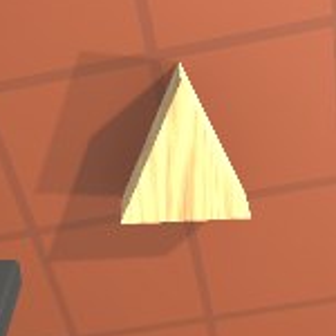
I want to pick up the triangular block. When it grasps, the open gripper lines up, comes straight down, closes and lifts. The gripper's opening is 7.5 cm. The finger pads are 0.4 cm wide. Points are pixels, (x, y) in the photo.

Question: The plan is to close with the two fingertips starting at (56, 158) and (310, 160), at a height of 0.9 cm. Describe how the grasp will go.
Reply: It's held firmly, and lifts cleanly.
